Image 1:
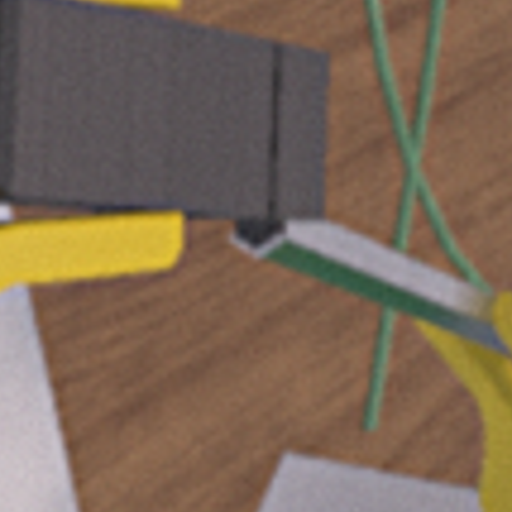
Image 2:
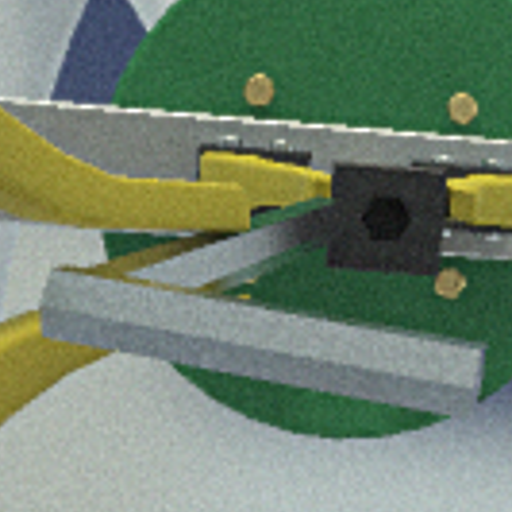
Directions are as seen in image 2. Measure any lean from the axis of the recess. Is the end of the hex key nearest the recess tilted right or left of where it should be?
right
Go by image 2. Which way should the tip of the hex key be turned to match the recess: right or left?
Left
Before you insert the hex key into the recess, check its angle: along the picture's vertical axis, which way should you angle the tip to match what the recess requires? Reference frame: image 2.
Down
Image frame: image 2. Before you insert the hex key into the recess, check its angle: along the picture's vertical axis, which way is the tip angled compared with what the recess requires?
Up
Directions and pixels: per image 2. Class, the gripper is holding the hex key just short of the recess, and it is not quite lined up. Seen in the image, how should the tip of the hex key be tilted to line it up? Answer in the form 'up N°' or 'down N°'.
down 3°
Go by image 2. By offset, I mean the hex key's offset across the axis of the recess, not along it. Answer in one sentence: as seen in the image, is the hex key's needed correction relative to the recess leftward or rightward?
Its needed correction is rightward.
